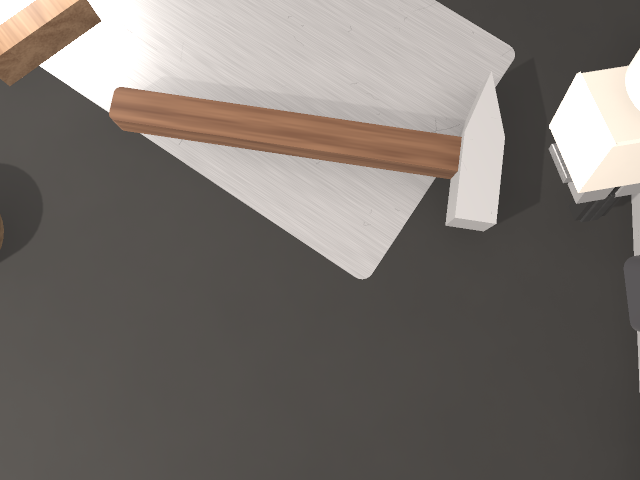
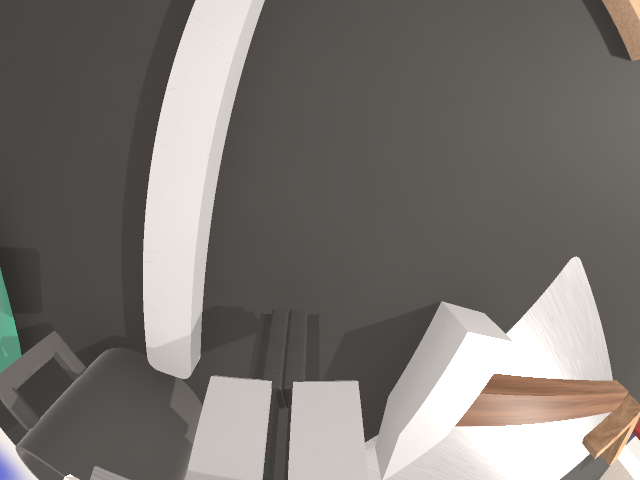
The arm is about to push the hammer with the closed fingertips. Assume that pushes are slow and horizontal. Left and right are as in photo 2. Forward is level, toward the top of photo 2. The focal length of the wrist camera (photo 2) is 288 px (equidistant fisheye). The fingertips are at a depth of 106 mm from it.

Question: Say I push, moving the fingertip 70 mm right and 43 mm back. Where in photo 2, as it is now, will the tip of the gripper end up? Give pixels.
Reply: [442, 391]

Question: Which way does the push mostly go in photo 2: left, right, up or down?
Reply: right

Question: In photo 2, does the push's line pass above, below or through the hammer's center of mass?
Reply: Through it

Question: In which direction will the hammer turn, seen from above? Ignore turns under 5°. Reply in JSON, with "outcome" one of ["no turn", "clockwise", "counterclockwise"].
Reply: {"outcome": "no turn"}

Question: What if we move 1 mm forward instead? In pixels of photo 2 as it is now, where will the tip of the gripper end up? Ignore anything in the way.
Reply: [290, 318]

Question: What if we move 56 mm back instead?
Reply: [296, 418]

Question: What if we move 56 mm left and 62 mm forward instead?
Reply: [140, 160]

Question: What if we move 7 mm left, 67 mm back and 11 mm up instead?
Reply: [282, 448]

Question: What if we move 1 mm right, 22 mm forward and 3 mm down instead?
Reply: [291, 264]
